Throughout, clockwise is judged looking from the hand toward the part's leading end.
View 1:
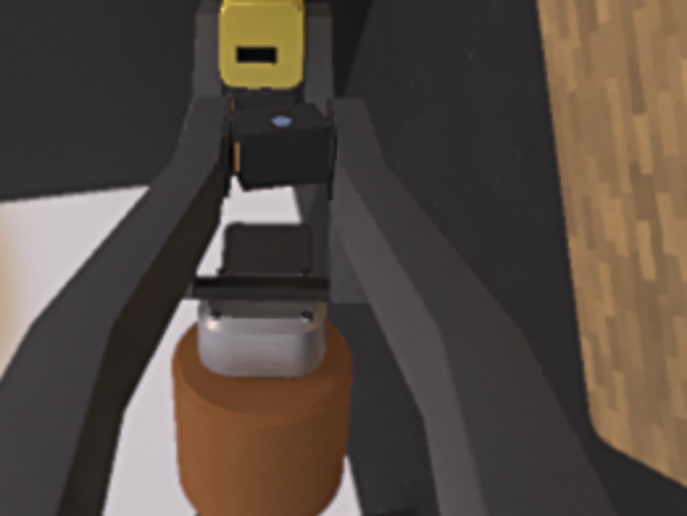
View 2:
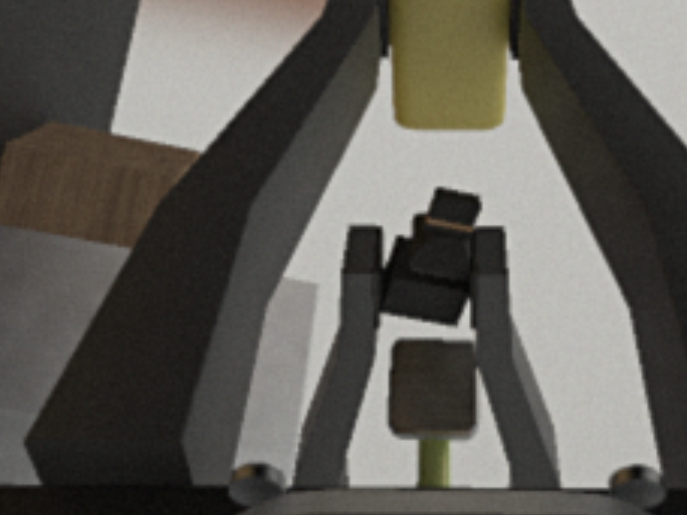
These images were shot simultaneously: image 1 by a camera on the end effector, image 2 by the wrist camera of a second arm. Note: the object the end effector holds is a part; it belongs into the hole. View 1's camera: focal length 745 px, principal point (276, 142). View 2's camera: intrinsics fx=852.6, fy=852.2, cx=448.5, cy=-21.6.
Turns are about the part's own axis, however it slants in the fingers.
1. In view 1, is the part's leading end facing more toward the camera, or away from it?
Away
